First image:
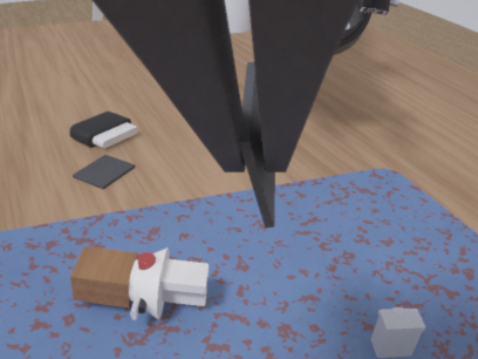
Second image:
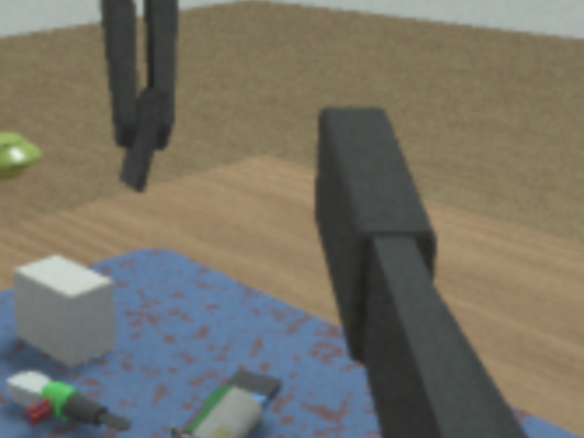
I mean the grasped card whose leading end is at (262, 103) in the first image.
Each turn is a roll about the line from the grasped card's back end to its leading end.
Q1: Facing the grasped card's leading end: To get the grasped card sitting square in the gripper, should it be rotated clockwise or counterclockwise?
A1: Counterclockwise
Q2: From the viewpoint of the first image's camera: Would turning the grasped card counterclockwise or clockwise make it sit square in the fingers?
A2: Clockwise
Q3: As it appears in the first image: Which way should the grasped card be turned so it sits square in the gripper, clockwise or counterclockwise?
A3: Clockwise
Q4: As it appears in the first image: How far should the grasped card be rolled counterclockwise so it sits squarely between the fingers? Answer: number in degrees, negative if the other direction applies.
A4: -11
